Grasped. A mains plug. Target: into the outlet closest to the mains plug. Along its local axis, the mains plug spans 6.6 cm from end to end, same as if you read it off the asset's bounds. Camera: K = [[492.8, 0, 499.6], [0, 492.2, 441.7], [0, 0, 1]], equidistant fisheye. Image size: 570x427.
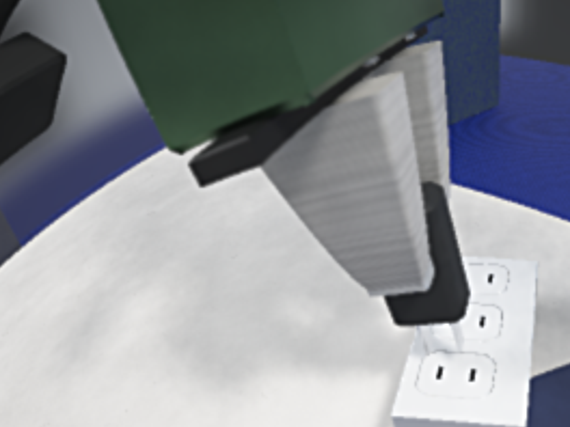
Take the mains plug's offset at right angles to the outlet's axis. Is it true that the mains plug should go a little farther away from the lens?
No
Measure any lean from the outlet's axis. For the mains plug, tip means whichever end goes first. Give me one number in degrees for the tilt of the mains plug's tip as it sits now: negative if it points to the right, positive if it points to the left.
-9.4°
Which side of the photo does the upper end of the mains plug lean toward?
The left.
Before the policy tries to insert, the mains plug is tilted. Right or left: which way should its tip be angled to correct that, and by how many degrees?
Left, 9.4 degrees
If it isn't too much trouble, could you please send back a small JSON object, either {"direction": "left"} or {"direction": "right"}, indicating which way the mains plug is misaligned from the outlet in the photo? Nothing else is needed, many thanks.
{"direction": "left"}
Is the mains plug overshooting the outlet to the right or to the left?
left
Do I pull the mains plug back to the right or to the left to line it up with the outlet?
right
